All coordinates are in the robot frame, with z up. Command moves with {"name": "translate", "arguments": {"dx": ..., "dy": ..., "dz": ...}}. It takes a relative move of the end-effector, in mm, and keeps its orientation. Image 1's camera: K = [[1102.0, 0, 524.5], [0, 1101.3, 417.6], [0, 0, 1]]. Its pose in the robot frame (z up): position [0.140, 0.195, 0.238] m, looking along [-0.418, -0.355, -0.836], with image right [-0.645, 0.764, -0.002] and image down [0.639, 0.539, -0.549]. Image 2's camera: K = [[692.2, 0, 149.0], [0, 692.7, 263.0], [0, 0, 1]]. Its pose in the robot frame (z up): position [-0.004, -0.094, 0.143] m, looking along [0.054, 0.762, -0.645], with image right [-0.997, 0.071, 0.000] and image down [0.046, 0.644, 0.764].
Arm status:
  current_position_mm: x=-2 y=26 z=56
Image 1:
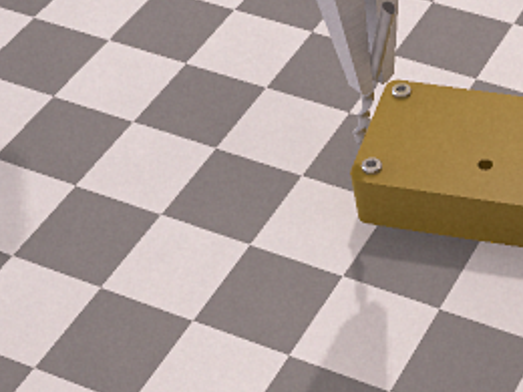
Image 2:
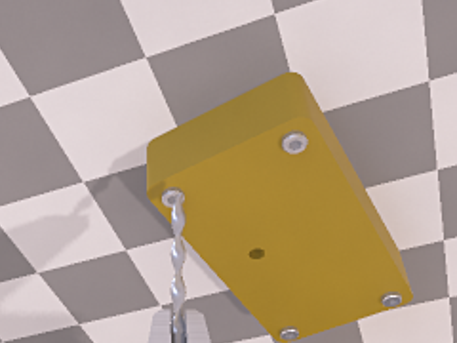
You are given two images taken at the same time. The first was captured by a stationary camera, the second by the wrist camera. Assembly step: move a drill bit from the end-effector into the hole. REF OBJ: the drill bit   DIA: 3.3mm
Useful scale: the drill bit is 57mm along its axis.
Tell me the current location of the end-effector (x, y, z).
x=-2 y=26 z=56
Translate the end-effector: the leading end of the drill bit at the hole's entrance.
{"name": "translate", "arguments": {"dx": -19, "dy": 28, "dz": -6}}
